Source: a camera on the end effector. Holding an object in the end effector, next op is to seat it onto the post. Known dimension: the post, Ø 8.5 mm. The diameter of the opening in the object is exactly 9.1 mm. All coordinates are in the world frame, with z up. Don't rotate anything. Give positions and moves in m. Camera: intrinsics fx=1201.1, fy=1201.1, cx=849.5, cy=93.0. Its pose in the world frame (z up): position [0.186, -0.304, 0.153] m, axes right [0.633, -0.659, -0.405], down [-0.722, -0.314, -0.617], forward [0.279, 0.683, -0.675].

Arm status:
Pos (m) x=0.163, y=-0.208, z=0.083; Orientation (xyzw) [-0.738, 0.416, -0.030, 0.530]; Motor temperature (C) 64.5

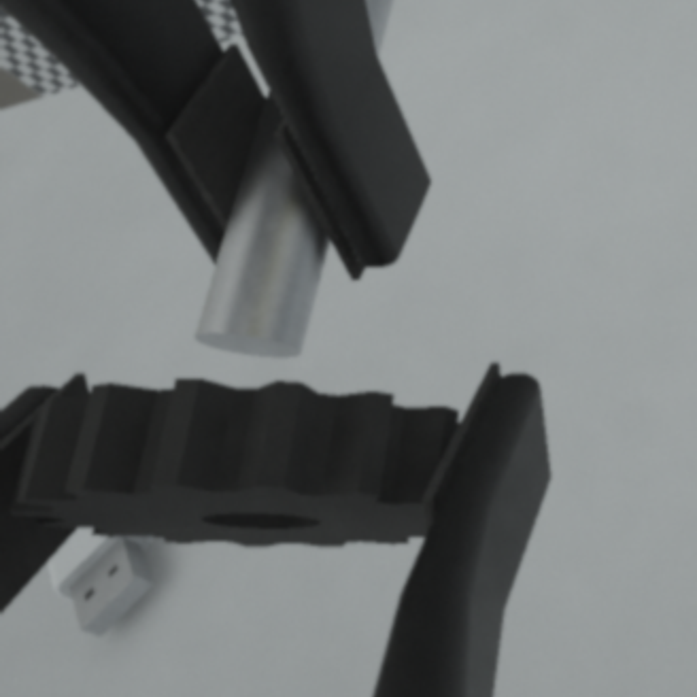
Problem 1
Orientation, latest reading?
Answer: [-0.738, 0.416, -0.030, 0.530]
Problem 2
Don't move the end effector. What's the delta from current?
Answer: x=0.000, y=0.000, z=0.000
